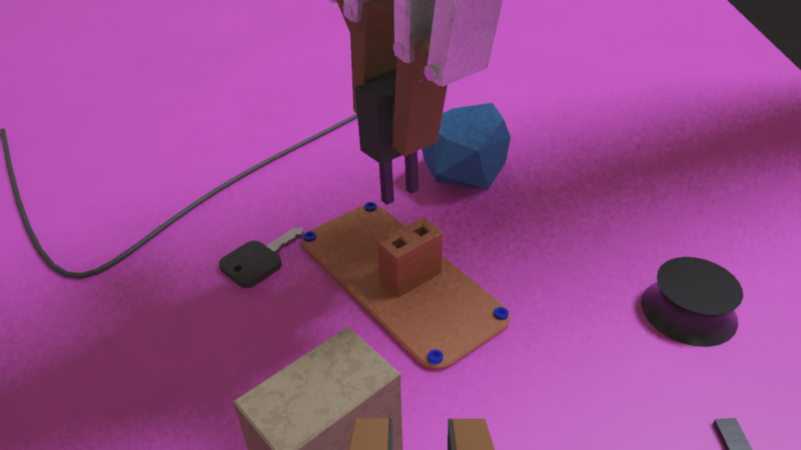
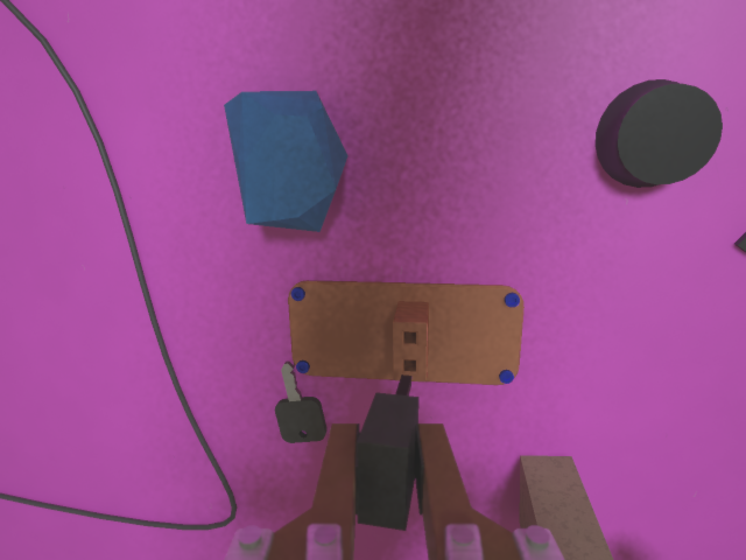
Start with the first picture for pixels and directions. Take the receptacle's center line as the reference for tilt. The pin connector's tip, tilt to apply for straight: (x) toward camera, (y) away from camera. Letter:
y
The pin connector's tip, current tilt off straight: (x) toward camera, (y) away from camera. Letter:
x
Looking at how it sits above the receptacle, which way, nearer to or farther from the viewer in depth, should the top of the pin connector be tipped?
Toward the viewer
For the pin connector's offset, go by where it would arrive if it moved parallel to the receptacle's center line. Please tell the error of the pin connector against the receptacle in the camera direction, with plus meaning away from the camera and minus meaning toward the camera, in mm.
-3.1 mm
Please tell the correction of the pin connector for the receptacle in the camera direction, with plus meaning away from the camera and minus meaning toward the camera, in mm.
+3.1 mm
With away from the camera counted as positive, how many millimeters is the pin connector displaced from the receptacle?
-3.1 mm
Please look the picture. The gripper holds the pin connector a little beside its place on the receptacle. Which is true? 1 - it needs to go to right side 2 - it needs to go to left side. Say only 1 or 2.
1
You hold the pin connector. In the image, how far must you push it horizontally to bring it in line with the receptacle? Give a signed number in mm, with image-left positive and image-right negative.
-3.8 mm
